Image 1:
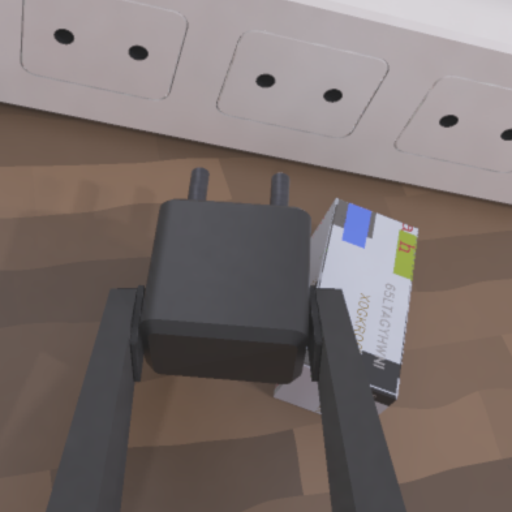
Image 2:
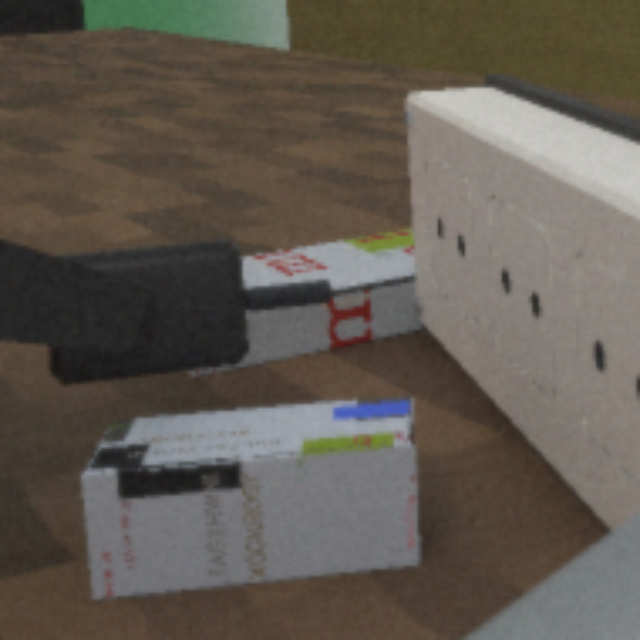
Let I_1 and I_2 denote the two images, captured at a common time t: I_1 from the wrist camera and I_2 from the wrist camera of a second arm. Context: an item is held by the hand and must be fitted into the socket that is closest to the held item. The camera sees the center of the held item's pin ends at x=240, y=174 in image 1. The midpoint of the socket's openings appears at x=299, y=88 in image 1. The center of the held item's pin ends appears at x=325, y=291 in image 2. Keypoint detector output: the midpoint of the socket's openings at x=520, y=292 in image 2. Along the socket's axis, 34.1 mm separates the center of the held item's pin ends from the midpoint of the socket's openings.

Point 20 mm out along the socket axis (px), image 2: x=416, y=306
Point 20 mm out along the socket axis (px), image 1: x=300, y=144

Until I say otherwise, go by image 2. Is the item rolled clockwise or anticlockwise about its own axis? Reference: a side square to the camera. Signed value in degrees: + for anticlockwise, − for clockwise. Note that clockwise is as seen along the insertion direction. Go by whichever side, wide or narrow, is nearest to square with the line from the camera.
-0.3
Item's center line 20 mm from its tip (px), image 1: x=233, y=244

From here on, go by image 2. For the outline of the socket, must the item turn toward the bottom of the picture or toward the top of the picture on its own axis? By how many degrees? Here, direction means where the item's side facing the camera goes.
14.3° down
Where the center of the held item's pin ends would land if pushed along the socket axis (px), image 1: x=244, y=73
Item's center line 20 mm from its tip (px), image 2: x=215, y=303

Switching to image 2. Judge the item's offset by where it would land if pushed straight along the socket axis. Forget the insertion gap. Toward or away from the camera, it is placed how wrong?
Too far away from the camera
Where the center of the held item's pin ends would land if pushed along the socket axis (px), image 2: x=497, y=269

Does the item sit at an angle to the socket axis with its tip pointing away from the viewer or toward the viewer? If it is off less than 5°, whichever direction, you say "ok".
ok
